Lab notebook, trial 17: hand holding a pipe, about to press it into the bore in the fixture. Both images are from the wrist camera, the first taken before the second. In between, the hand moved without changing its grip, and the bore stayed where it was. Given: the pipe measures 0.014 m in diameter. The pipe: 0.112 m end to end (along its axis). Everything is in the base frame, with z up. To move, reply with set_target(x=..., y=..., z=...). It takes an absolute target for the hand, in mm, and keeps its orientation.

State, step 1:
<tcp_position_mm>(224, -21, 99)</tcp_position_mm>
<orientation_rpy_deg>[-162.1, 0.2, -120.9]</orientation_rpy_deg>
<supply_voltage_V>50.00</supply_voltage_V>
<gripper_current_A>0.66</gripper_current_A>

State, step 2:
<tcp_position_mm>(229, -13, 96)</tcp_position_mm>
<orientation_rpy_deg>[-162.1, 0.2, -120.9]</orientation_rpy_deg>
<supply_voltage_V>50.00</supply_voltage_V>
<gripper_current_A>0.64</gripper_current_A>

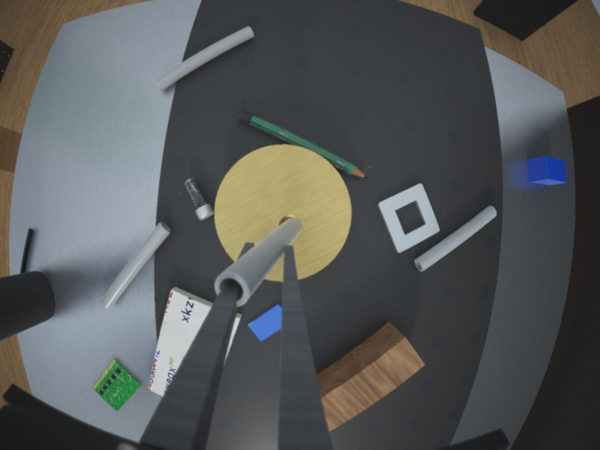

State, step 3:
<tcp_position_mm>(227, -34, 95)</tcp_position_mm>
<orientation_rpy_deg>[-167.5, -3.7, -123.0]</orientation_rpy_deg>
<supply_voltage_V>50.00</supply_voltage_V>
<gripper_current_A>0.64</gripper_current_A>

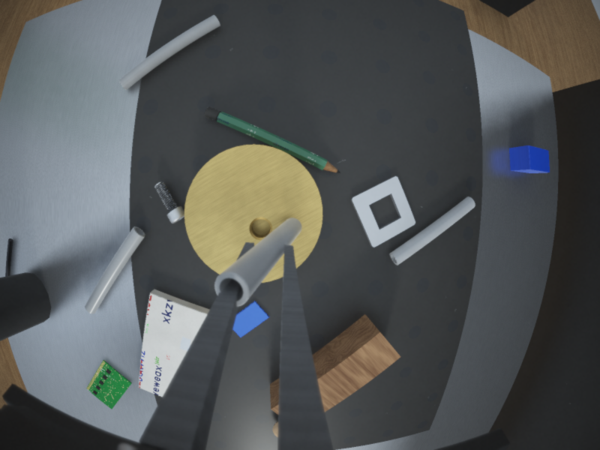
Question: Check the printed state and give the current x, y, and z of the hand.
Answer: (227, -34, 95)

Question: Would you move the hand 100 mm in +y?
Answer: set_target(x=227, y=66, z=95)

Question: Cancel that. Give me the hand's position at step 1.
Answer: (224, -21, 99)
